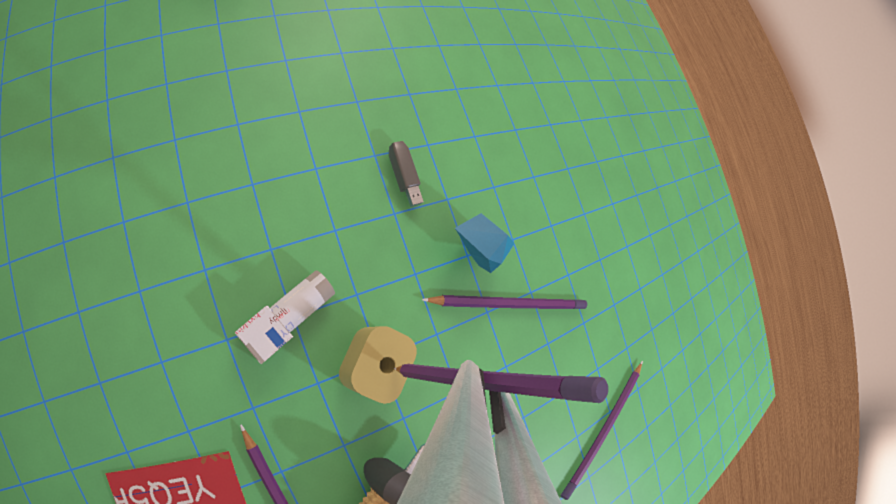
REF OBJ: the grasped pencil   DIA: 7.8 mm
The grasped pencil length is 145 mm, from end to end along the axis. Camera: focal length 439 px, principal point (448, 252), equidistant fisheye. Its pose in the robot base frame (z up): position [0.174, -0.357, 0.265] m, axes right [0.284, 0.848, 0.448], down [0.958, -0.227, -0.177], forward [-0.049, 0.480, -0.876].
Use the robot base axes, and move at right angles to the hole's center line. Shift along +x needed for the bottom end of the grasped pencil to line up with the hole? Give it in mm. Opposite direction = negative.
-3.1
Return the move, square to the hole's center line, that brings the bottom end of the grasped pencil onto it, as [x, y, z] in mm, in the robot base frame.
[-3.1, -3.6, 0.0]
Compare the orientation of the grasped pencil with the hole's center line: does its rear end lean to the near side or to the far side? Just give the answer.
far side
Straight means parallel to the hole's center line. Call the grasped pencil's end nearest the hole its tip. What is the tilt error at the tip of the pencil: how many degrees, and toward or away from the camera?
4° toward the camera
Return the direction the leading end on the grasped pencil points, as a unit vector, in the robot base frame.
[-0.02, -0.07, -1.00]
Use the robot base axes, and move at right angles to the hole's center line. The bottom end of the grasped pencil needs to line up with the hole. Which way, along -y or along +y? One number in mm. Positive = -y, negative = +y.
+3.6
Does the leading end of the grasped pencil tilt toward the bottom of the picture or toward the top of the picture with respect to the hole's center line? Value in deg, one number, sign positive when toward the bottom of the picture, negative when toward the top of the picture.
+1
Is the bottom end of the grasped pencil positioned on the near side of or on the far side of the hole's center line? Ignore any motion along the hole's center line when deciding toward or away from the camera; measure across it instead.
far side
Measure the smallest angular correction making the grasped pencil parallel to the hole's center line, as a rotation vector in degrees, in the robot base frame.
[4, -1, 0]
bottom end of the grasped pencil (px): (395, 368)
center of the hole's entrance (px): (387, 365)
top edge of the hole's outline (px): (389, 357)
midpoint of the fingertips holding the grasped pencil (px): (485, 379)
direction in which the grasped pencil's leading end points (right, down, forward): [-0.51, 0.18, 0.84]
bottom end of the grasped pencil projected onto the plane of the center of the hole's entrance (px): (394, 368)
